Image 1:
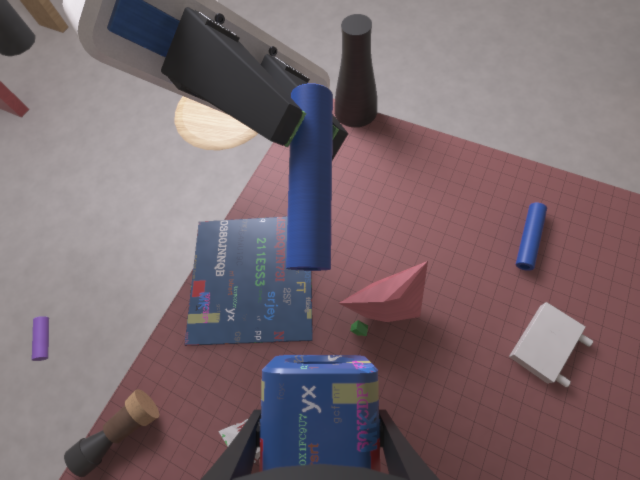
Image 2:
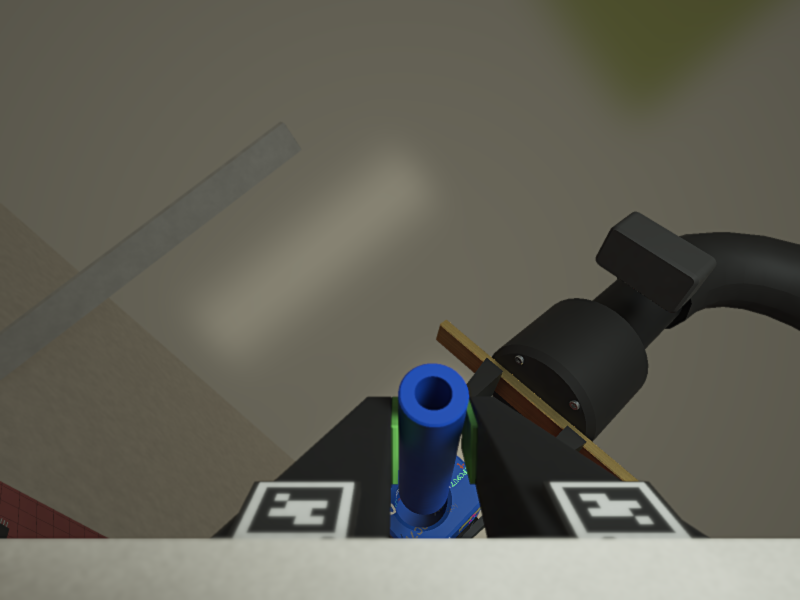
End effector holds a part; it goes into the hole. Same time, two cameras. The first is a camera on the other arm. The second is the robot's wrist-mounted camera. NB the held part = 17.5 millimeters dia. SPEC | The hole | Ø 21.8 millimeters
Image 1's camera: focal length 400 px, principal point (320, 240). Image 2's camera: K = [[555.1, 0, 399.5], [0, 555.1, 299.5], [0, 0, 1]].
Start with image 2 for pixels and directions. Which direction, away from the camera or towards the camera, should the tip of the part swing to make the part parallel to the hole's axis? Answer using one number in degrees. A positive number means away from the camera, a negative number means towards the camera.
1

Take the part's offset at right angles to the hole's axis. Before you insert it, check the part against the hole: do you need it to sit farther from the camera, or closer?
Farther

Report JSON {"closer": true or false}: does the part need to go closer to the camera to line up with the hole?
{"closer": false}
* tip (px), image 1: (308, 268)
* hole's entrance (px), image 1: (319, 359)
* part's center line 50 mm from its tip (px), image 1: (310, 147)
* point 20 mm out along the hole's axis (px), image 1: (319, 303)
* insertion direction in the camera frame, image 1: [0.00, 0.98, -0.18]
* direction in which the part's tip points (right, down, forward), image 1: [-0.02, 0.99, -0.16]
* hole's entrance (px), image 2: (420, 498)
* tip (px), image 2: (423, 489)
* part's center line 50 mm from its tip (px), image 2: (429, 431)
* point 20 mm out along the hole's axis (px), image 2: (422, 483)
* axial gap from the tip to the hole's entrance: 33.6 mm
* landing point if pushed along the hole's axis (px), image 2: (420, 514)
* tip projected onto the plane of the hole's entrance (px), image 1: (308, 358)

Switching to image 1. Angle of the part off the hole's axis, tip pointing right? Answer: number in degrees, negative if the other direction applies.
-1
